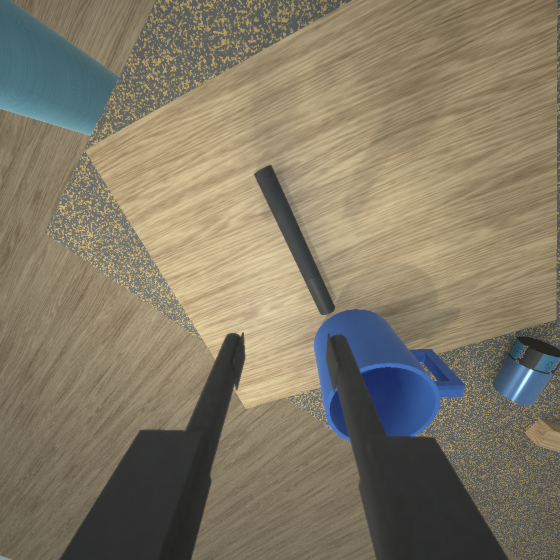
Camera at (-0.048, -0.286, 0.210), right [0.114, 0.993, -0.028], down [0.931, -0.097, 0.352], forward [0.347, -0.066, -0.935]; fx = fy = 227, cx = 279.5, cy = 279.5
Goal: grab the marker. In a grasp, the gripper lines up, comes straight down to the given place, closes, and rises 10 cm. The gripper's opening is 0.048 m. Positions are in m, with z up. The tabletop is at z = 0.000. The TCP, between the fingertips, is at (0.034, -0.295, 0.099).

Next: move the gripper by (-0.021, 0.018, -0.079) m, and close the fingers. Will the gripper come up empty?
Yes.
